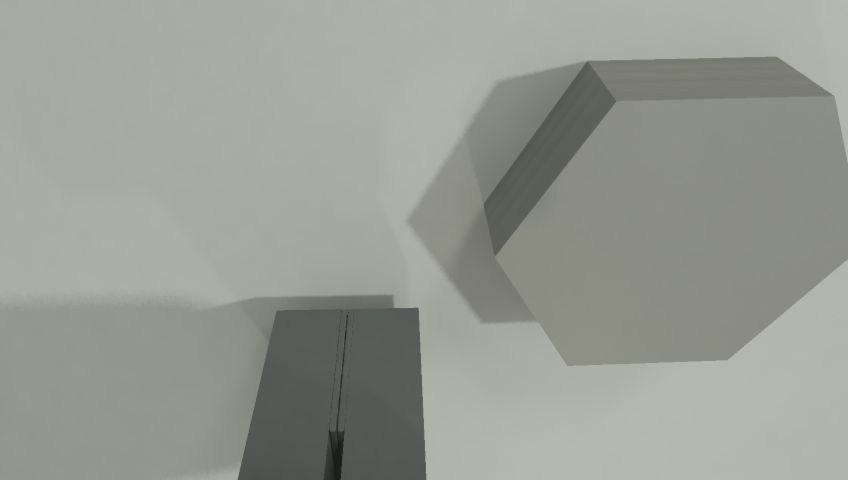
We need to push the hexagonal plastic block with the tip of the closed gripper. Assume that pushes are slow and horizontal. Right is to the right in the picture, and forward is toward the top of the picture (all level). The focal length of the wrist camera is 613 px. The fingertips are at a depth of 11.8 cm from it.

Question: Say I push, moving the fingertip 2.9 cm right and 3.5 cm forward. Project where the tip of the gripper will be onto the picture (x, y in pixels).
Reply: (520, 193)

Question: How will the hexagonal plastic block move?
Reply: It slides, and turns clockwise by about 30° (seen from above).
